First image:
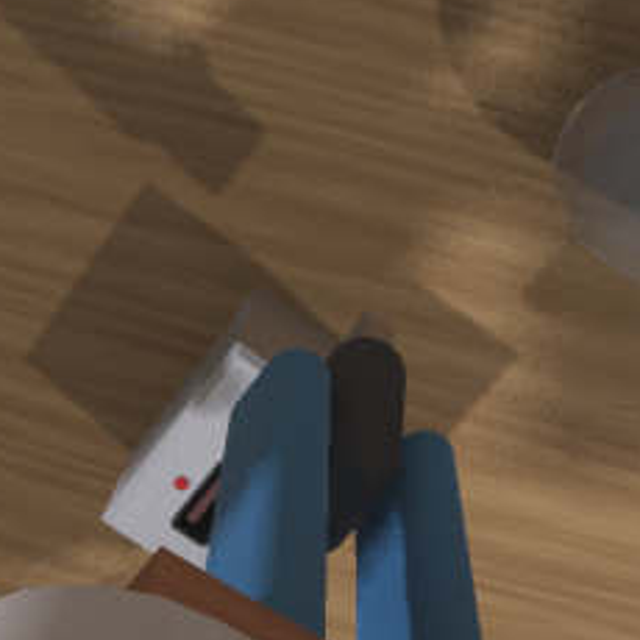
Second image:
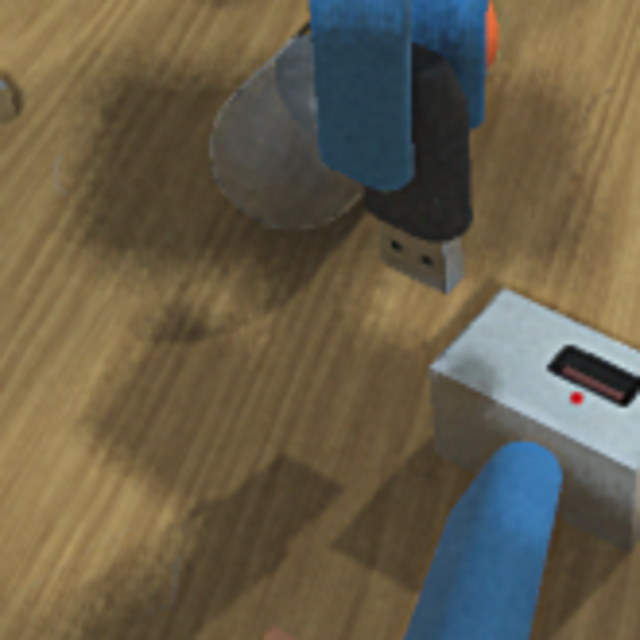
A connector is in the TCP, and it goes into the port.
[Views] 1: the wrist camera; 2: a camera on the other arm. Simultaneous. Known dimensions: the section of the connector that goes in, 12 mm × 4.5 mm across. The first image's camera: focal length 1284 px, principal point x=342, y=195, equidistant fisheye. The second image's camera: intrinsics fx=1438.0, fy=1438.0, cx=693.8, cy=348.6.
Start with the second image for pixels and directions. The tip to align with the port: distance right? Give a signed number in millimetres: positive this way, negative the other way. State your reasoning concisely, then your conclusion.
Tip at x=422, y=271, port at x=596, y=375
Gap along the axis ≈ 3.0 mm
Pushed straight in, it lands at x=423, y=285
Its miss has a component of 170.7 px left
Scale that way ≈ 6.83 px/mm
Offset = 170.7 / 6.83 = 25.0 mm
Final answer: 25.0

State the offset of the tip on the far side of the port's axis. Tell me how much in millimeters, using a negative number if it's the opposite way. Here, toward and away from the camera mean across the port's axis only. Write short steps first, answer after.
The second image: tip at x=422, y=271, port at x=596, y=375
The first image: tip at x=353, y=353, port at x=213, y=504
Let g be the gap along the axis, d the offset away from the second image's camera, and s the offset to the right in the second image
s ≈ -25.0 mm
In the second image it looks 14.2 mm out along the axis: 0.65 g + 0.76 d + 0.07 s = 14.2
In the first image it looks 10.9 mm across the axis (right is positive): 0.96 d + 0.28 s = 10.9
Solving: g = 2.7 mm, d = 18.6 mm
Final answer: 18.6

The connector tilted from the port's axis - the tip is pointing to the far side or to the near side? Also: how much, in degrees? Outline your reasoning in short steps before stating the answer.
Tip at x=422, y=271
20 mm back along its center line: x=414, y=170
If it were straight, that would be at x=414, y=170
The difference has a component of 0.0 px to the far side
At about 4.8 px/mm, that's 0.0 / 4.8 = 0.0 mm
Its rear end leans asin(0.0 / 20) = 0° that way
Final answer: 0°
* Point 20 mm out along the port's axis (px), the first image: x=187, y=583
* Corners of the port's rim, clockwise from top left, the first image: x=223, y=463, x=253, y=483, x=203, y=543, x=174, y=524
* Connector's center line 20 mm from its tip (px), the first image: x=342, y=424
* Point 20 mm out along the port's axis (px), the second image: x=601, y=278
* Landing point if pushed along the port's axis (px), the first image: x=354, y=344

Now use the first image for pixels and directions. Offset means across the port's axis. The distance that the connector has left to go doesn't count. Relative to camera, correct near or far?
Far
